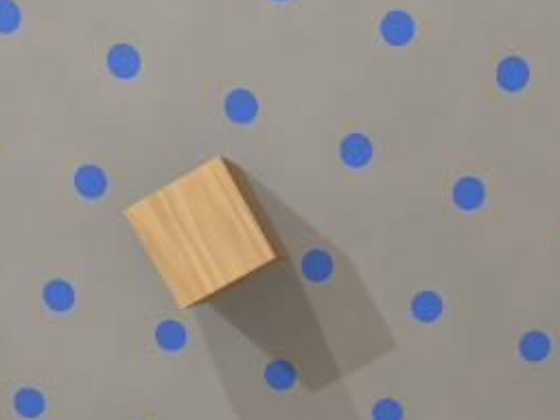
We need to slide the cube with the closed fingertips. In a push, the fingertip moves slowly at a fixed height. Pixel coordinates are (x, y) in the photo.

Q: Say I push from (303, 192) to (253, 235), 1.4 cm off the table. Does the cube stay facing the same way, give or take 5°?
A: No.
